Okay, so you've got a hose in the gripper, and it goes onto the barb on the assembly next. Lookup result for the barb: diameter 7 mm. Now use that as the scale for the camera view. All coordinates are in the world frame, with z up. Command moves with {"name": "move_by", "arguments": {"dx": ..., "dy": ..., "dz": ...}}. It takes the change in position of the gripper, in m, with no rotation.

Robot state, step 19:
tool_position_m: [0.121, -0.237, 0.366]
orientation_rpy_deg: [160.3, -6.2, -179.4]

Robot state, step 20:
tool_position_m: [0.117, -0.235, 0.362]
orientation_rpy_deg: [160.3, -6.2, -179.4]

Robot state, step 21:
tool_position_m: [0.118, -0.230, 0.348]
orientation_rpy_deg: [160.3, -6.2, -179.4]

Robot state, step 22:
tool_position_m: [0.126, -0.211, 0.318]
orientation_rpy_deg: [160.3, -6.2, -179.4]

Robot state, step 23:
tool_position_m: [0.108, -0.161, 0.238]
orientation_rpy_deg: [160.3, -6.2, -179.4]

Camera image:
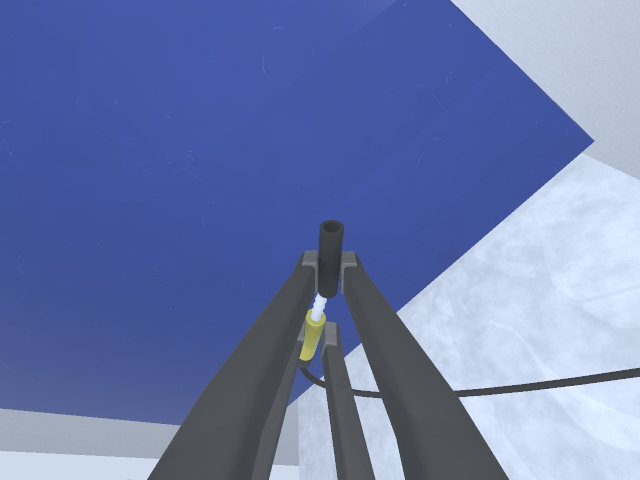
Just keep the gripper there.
{"name": "move_by", "arguments": {"dx": 0.000, "dy": 0.000, "dz": 0.000}}

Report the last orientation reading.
[160.3, -6.2, -179.4]

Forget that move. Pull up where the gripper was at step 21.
[0.118, -0.230, 0.348]
